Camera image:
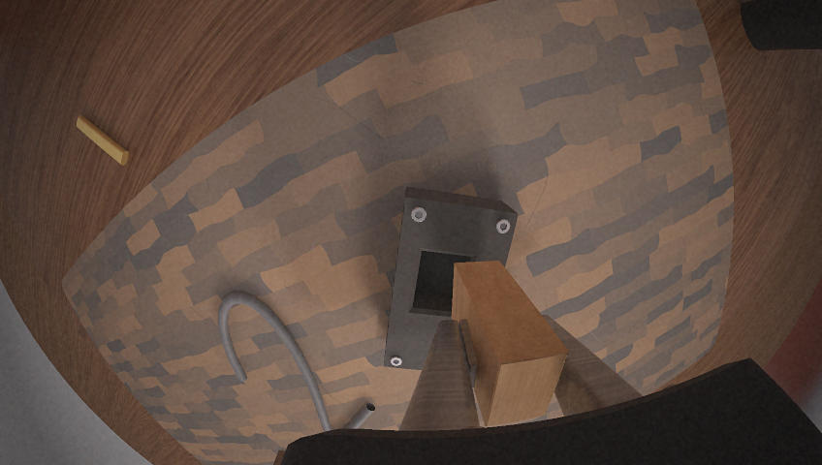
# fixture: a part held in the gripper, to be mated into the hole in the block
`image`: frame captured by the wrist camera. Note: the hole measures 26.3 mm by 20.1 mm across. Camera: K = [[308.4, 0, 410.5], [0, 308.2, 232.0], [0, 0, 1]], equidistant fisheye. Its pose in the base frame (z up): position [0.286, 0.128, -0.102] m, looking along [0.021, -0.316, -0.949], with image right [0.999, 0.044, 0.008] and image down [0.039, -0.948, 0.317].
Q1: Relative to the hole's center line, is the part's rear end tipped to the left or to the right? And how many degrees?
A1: Right, 3°

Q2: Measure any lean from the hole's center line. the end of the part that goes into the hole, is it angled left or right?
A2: left

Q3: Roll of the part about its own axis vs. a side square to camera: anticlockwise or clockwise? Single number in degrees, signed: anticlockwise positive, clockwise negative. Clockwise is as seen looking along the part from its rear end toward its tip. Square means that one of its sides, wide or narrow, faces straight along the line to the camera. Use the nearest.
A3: -27
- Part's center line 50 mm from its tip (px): [521, 385]
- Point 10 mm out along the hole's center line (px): [444, 297]
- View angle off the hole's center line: 29°
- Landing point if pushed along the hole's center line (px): [470, 278]

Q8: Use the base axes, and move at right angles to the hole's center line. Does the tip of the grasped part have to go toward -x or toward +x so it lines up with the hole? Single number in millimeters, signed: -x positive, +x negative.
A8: 11.4

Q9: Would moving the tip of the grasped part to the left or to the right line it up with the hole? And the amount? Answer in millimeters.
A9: Left, 11.9 mm

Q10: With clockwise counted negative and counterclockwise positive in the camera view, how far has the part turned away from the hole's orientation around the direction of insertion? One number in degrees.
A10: +9°

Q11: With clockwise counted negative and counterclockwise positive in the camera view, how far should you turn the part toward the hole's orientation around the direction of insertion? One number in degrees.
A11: -9°
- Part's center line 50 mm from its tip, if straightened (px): [511, 386]
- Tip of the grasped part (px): [474, 289]

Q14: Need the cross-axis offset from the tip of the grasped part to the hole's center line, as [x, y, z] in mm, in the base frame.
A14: [-11.4, -3.4, 0.0]
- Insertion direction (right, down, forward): [-0.01, -0.32, 0.95]

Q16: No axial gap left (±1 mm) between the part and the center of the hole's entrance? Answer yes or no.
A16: No

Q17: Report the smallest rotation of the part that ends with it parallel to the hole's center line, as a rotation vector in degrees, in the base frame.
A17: [0, -3, 0]
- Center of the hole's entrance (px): [441, 285]
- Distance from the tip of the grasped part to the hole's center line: 11.9 mm
